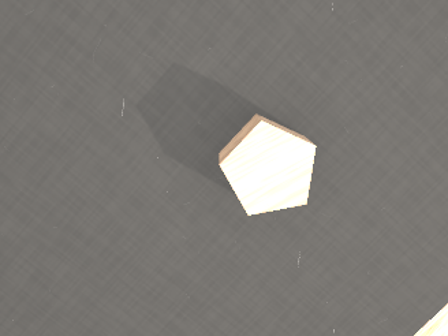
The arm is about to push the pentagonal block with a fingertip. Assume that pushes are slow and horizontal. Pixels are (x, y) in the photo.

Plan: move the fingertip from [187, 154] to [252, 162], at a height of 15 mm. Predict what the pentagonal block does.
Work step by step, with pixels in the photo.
In the photo, it goes mostly right.
The center of mass is at [267, 164].
The push's line passes through the center of mass.
Pushing right, through the center of mass, slides it with almost no turn.
Answer: It slides along with almost no turn.
